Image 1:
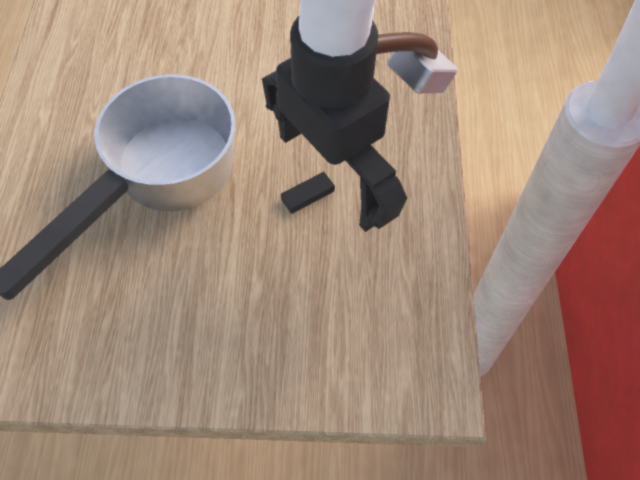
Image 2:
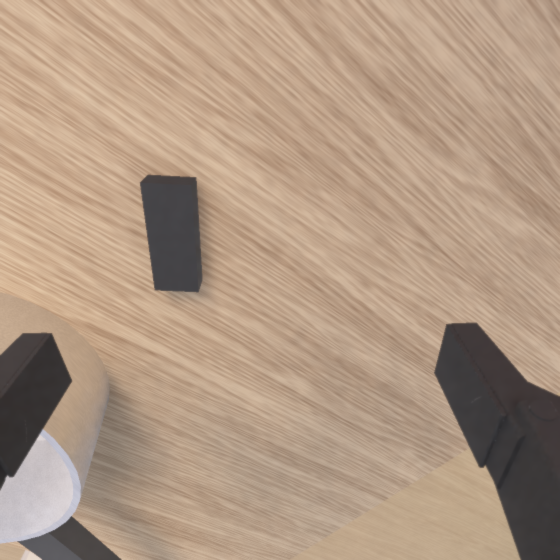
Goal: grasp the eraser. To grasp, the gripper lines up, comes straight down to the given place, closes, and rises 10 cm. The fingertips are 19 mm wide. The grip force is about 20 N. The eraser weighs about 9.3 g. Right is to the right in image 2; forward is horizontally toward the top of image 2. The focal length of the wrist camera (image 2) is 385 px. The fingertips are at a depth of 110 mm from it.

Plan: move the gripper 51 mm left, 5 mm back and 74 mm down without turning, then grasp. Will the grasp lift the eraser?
Yes.
